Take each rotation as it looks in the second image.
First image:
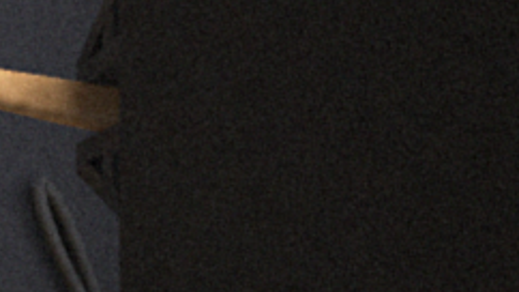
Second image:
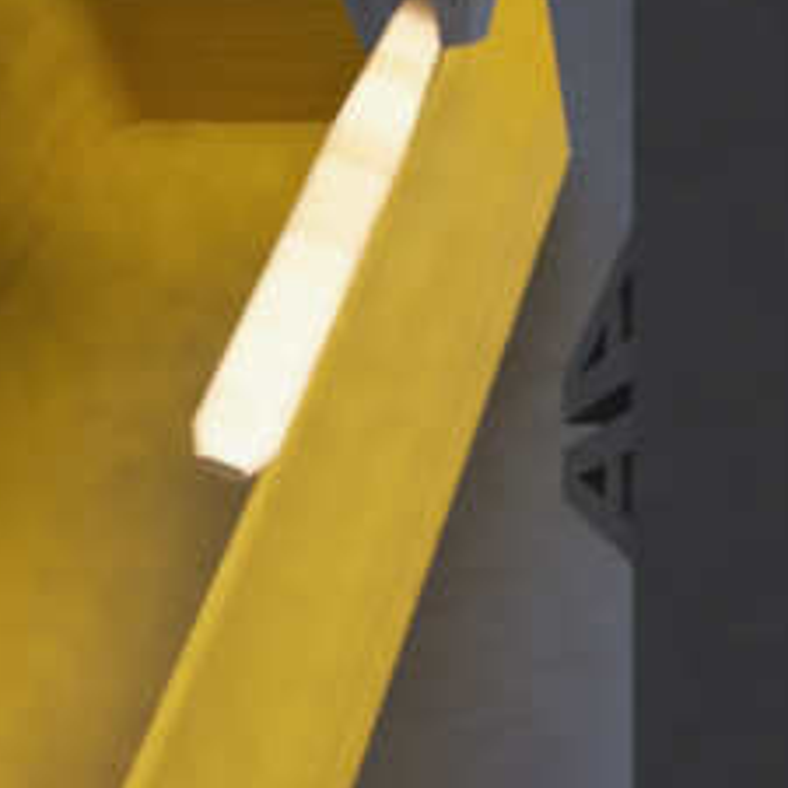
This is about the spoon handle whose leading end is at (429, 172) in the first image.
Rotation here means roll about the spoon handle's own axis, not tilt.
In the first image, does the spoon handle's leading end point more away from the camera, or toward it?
Away
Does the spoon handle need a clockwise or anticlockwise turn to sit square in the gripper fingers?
Anticlockwise
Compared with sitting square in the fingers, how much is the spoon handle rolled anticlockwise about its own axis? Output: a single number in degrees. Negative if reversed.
-25.0
